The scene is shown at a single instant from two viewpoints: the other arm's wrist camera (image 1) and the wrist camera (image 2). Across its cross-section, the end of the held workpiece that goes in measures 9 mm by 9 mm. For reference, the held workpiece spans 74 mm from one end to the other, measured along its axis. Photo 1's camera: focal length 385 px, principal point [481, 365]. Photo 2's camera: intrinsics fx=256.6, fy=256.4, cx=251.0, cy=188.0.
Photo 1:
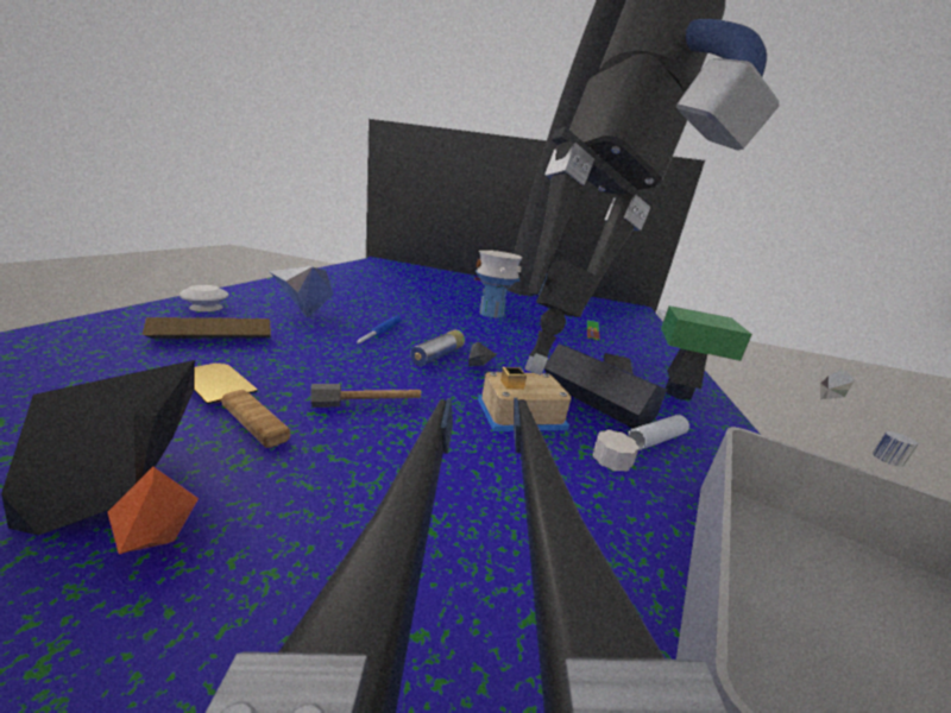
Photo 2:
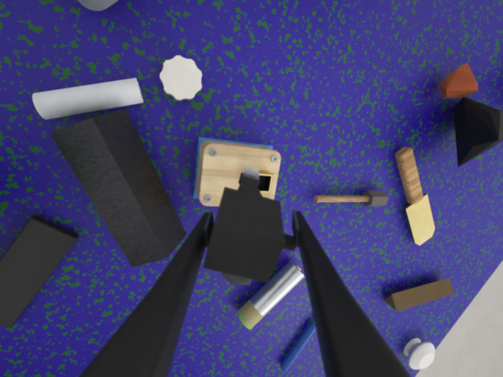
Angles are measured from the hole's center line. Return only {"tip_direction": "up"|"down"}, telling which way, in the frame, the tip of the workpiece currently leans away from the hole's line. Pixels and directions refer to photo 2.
{"tip_direction": "up"}
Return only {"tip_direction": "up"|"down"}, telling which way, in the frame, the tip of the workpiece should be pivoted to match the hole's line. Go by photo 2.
{"tip_direction": "down"}
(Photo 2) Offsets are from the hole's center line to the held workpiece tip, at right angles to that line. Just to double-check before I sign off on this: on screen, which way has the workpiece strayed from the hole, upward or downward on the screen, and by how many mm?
Upward, 8 mm
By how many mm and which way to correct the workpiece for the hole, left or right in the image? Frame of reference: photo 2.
9 mm right
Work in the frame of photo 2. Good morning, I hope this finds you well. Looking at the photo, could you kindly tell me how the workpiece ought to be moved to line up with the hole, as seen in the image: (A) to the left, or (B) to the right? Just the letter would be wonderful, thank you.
B
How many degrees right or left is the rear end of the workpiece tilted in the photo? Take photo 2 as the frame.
19° left.
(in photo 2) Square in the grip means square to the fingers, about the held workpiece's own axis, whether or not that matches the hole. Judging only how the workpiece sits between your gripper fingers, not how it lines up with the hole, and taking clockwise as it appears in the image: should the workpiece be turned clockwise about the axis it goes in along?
No
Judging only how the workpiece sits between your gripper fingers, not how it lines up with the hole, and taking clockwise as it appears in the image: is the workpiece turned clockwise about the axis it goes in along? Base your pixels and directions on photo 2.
Yes
